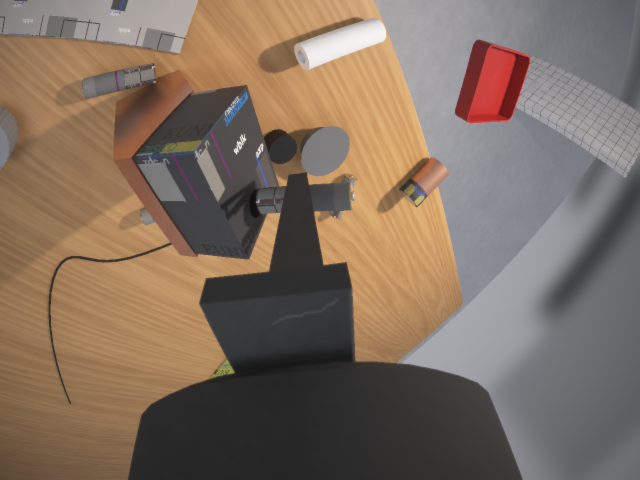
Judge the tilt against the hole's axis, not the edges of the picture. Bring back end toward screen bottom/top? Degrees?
Toward screen bottom, 4.7°
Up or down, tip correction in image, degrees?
Up 4.7°
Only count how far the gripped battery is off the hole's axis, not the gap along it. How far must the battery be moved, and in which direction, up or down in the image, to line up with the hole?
1.6 mm down
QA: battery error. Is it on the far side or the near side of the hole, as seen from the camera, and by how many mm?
Far side, 2.7 mm
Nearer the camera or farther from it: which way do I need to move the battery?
Nearer the camera.
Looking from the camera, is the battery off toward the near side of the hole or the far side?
Far side
